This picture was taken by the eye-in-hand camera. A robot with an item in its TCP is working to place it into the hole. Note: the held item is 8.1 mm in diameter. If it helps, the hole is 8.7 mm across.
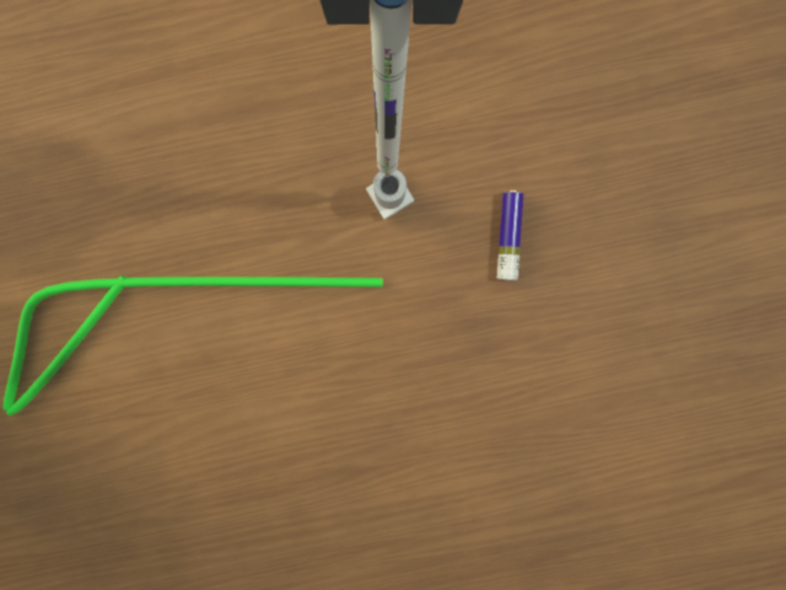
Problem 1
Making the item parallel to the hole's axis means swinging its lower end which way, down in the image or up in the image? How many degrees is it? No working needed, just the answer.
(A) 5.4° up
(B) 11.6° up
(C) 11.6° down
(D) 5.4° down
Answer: A
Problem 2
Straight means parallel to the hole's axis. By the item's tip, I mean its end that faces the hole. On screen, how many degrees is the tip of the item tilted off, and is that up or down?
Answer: 5.4°, down
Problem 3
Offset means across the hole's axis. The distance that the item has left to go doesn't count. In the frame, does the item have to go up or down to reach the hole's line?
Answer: It has to go down in the frame.
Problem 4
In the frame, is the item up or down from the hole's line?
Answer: It's up from the line in the frame.
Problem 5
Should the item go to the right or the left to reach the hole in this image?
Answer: The right
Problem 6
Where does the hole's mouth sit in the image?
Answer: (389, 184)
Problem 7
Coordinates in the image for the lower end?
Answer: (387, 175)
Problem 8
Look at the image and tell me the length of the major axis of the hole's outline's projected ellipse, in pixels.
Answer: 20 px
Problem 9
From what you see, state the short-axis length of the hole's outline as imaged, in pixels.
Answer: 19 px
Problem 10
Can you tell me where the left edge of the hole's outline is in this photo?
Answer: (380, 185)
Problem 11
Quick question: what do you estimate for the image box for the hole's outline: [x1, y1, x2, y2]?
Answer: [380, 175, 399, 194]
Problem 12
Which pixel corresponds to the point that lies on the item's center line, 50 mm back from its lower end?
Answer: (388, 135)
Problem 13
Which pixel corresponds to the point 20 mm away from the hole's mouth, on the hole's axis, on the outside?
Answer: (389, 177)
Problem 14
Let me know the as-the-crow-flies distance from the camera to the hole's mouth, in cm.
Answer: 23.6 cm
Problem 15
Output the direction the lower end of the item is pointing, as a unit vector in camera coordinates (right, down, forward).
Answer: [-0.01, 0.02, 1.00]
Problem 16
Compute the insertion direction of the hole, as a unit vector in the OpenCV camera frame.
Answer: [0.01, -0.08, 1.00]
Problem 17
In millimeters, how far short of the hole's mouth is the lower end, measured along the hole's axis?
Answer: Can't tell exactly from nearly end-on: probably 0 to 19 mm. A look from the side would settle it.
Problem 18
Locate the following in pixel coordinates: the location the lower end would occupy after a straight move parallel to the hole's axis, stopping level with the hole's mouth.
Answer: (387, 178)
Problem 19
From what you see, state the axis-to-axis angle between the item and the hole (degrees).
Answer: 5.4°
